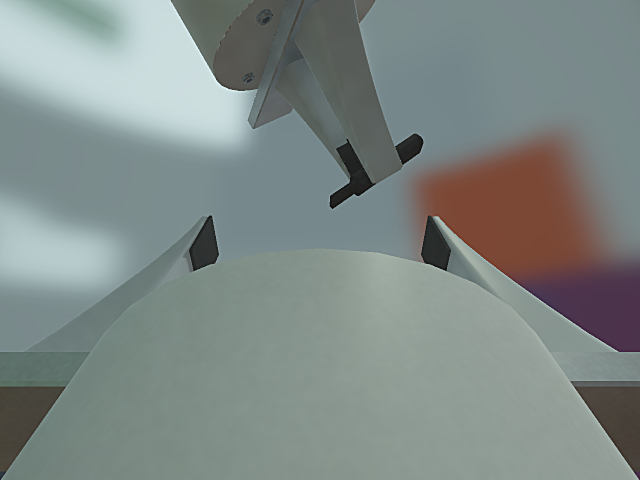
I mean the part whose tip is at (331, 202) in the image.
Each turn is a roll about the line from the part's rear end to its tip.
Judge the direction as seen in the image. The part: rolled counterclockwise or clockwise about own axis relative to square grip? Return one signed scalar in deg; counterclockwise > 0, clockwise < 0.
+31
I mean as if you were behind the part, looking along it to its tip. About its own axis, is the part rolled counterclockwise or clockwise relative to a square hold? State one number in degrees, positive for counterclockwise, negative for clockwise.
-31
